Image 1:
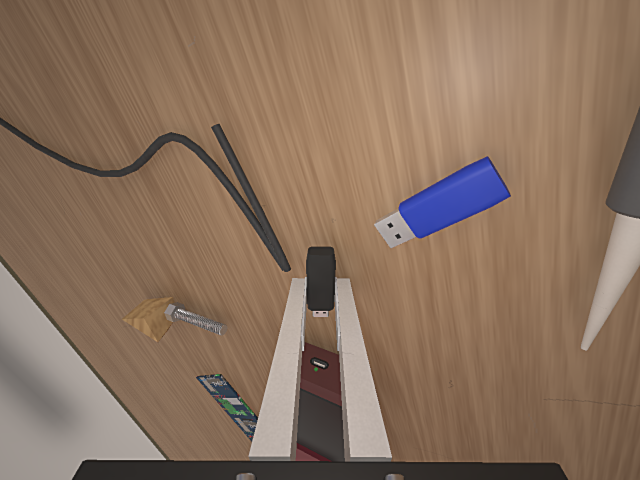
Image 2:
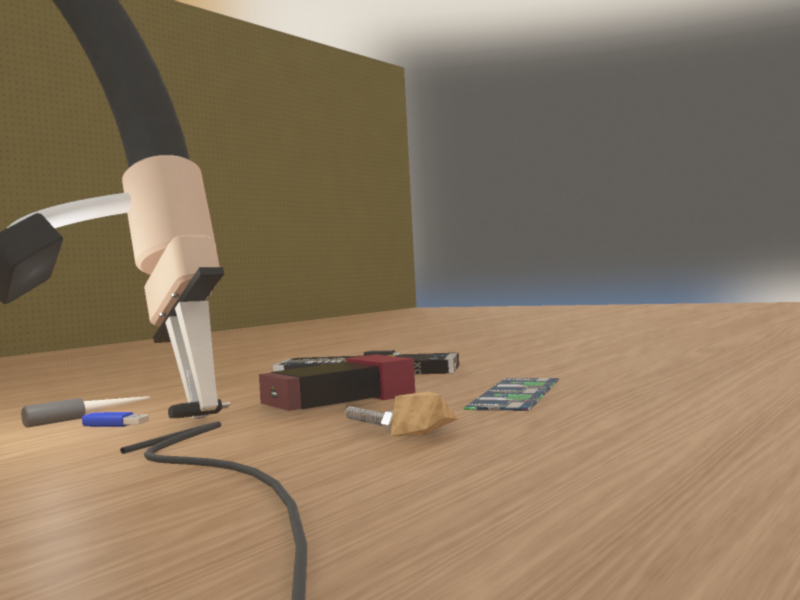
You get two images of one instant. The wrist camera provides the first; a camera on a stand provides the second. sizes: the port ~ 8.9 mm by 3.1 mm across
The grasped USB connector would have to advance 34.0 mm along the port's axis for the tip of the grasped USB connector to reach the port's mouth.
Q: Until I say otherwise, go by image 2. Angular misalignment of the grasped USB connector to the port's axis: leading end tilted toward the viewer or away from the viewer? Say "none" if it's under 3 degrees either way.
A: none
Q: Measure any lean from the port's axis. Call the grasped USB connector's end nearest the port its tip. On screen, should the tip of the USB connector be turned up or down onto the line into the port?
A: up
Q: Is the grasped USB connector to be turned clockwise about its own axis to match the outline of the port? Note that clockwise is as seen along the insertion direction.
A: yes
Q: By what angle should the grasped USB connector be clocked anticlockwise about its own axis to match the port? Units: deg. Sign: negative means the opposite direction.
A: -24
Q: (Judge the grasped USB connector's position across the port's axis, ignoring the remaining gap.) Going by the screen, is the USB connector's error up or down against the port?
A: The error is down on the screen.
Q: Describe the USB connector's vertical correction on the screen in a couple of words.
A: Move it up
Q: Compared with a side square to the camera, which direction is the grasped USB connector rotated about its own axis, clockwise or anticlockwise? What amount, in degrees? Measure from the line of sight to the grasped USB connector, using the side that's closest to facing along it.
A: Unclear from this view: probably between 5 degrees anticlockwise and 43 degrees anticlockwise. I'd look again from closer, or from another side.
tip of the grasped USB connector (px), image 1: (320, 315)
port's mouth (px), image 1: (319, 363)
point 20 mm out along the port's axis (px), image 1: (318, 338)
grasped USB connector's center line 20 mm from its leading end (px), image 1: (320, 285)
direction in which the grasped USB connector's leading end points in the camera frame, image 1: [0.00, 0.84, 0.54]
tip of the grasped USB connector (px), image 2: (228, 405)
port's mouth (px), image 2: (273, 393)
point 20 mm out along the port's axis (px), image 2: (247, 397)
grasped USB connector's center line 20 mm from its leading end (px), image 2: (200, 408)
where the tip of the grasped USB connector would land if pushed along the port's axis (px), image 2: (274, 398)
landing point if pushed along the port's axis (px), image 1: (321, 358)
